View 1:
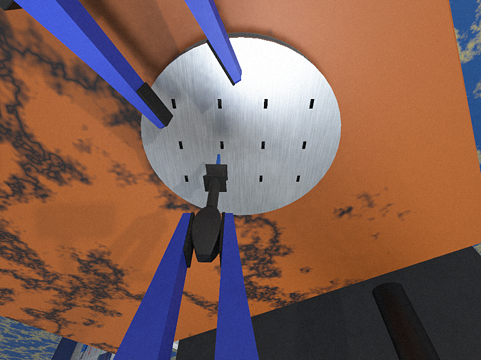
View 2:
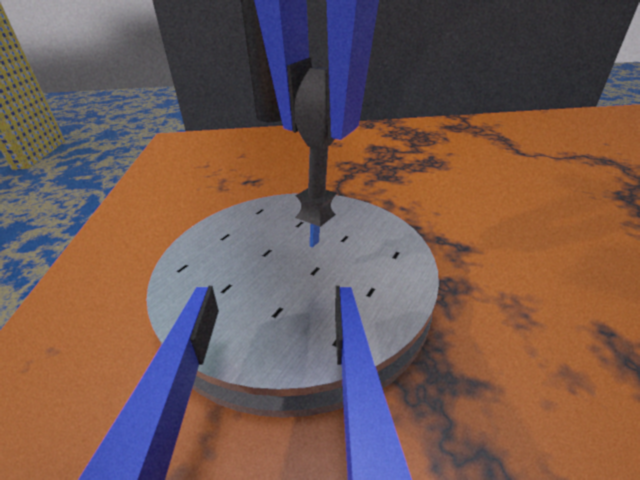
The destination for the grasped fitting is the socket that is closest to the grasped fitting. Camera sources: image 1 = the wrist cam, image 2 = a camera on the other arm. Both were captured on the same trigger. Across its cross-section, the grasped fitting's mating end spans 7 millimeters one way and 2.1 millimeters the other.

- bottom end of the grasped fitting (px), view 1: x=219, y=157
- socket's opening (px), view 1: x=221, y=145
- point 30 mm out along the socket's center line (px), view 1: x=219, y=165
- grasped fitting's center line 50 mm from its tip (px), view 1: x=211, y=205
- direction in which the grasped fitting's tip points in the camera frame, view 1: [0.03, -0.70, 0.72]
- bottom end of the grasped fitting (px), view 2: x=314, y=244
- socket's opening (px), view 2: x=315, y=271
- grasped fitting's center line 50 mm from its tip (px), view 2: x=318, y=156
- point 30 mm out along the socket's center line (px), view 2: x=313, y=229
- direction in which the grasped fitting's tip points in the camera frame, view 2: [-0.05, 0.84, 0.53]
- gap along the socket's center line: 20.8 mm
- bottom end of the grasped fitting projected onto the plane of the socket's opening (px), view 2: x=315, y=272
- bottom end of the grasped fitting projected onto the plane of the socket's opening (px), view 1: x=220, y=144
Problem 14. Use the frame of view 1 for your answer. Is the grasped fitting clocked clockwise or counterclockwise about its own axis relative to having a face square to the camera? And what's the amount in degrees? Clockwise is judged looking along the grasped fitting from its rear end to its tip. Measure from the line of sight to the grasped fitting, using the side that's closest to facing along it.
Unclear from this view: probably between 5 degrees clockwise and 29 degrees counterclockwise. A closer look or another angle would help.
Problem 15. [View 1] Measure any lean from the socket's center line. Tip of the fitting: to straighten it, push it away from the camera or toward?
Away
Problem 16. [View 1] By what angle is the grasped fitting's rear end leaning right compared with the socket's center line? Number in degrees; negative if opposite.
-1
